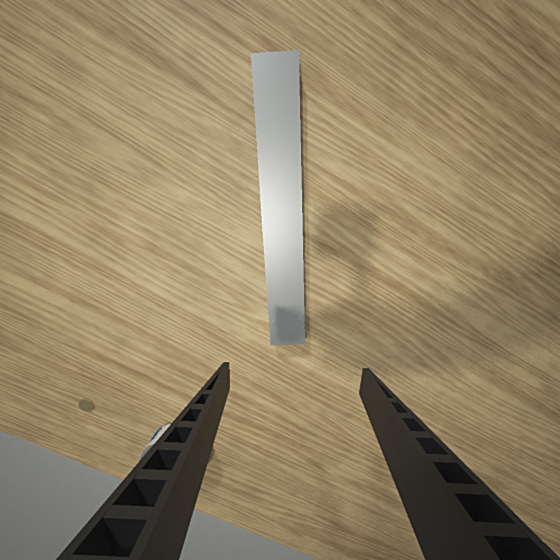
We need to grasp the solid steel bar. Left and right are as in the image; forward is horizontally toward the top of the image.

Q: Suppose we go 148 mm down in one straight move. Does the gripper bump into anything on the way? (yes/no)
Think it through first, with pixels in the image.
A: Path of the gripper's tip: [295, 378] to [288, 294]
Height above the table: 137 mm to -11 mm
After 138 mm, a finger hits the table at [322, 292].
Answer: yes
